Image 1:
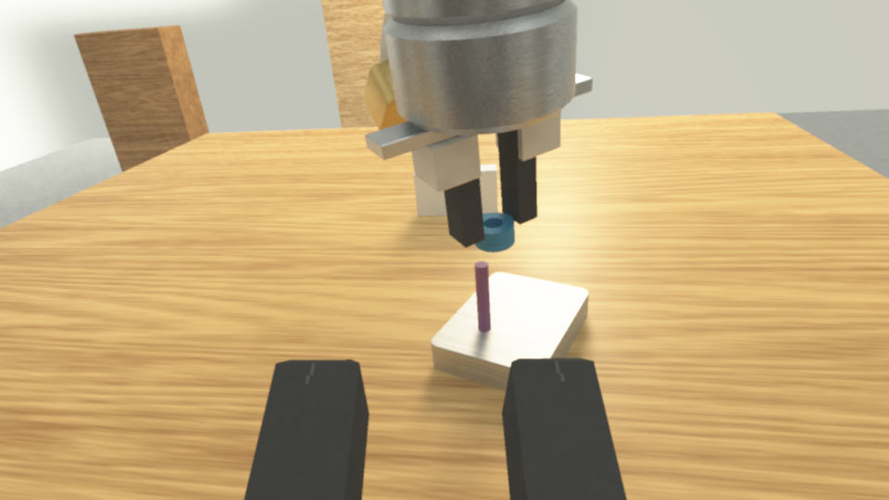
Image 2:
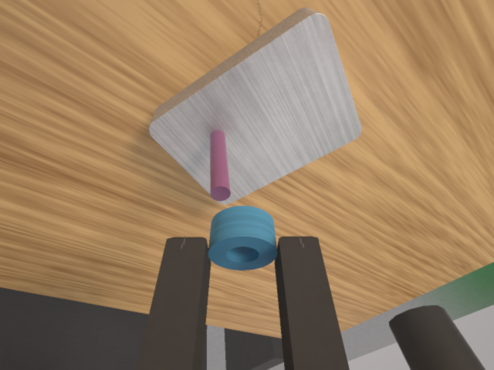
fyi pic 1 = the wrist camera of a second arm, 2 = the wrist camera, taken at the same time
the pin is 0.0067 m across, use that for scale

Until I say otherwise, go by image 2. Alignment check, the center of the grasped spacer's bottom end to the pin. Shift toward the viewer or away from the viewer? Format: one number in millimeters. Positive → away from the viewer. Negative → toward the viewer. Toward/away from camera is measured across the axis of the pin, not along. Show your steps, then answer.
Image 2: leading end at (242, 224), pin at (220, 193)
Image 1: leading end at (494, 241), pin at (481, 264)
Let g be the gap along the axis, d the offset away from image 2's camera, and s the offset to the right in image 2
s ≈ 6.1 mm
In image 2 it looks 9.8 mm out along the axis: 0.68 g + 0.73 d - 0.04 s = 9.8
In image 1 it looks 10.6 mm out along the axis: 0.88 g - 0.39 d + 0.26 s = 10.6
Solving: g = 11.6 mm, d = 3.0 mm
Answer: -3.0
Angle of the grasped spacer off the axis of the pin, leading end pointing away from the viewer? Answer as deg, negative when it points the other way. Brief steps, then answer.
Leading end at (242, 224)
10 mm back along its center line: (242, 254)
If it were straight, that would be at (246, 252)
The difference has a component of 1.9 px away from the viewer
At about 2.06 px/mm, that's 1.9 / 2.06 = 0.9 mm
Its rear end leans asin(0.9 / 10) = 5° that way, so its leading end points toward the viewer
Answer: -5
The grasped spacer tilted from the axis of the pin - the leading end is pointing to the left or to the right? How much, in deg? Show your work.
Leading end at (242, 224)
10 mm back along its center line: (242, 254)
If it were straight, that would be at (246, 252)
The difference has a component of 3.6 px to the left
At about 3.59 px/mm, that's 3.6 / 3.59 = 1.0 mm
Its rear end leans asin(1.0 / 10) = 6° that way, so its leading end points to the right
Answer: 6 degrees right
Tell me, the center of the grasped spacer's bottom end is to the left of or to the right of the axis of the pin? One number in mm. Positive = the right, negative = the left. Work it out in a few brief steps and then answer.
Leading end at (242, 224), pin at (220, 193)
Gap along the axis ≈ 11.5 mm
Pushed straight on, it lands at (239, 198)
Its miss has a component of 18.3 px to the right
Scale that way ≈ 2.98 px/mm
Offset = 18.3 / 2.98 = 6.1 mm
Answer: 6.1
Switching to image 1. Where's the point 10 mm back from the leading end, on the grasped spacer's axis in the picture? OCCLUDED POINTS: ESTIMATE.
(493, 223)
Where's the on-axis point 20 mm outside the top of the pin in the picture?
(479, 226)
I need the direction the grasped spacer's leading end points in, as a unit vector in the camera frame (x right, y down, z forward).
[0.11, 0.83, 0.55]
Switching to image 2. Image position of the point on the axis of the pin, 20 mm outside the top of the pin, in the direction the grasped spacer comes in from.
(223, 243)
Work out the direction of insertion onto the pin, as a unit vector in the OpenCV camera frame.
[-0.11, -0.65, 0.75]
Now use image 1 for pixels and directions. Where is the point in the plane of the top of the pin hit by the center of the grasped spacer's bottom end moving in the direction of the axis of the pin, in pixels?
(495, 263)
